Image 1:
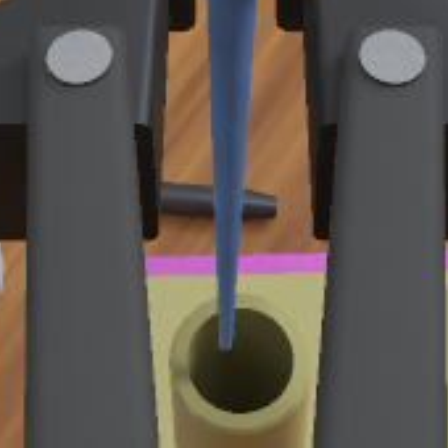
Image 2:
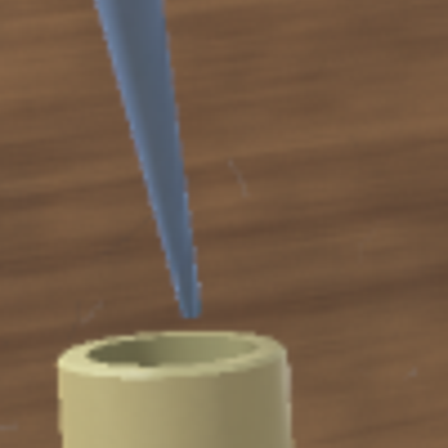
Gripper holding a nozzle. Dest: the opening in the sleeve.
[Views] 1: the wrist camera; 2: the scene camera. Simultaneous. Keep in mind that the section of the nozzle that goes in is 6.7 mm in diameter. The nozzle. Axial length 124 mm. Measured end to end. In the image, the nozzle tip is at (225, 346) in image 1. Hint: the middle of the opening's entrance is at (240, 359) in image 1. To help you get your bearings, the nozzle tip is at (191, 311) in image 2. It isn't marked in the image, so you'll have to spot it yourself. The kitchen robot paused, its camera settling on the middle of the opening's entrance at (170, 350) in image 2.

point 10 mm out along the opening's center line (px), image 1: (240, 314)
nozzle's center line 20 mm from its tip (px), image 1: (228, 166)
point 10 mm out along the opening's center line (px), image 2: (161, 205)
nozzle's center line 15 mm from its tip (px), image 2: (158, 144)
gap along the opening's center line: 2.7 mm
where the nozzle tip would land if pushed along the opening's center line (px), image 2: (194, 350)
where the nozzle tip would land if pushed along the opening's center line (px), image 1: (225, 358)
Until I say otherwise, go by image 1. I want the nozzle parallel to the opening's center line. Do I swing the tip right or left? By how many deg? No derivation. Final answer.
1 deg right
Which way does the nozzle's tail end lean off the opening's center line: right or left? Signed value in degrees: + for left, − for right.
-1
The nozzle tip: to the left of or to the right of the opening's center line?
left
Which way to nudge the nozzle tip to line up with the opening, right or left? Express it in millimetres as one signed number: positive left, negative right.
-1.6
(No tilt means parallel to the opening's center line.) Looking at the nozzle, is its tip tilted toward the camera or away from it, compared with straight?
toward
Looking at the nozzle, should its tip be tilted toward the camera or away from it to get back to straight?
away
